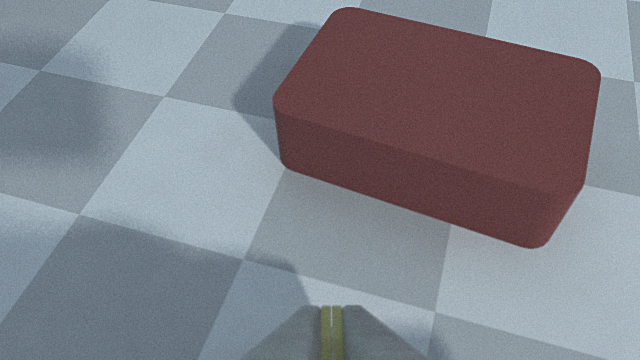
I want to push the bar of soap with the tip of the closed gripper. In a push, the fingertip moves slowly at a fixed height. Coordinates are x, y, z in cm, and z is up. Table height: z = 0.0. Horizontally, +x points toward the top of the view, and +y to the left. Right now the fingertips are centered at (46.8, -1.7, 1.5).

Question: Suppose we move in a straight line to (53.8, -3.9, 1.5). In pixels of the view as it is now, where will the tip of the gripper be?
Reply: (402, 103)

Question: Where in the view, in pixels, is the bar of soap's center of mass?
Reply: (431, 116)

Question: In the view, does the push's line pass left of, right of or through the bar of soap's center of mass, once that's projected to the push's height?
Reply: Left of it

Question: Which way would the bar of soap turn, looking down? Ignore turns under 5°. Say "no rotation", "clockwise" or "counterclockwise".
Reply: clockwise
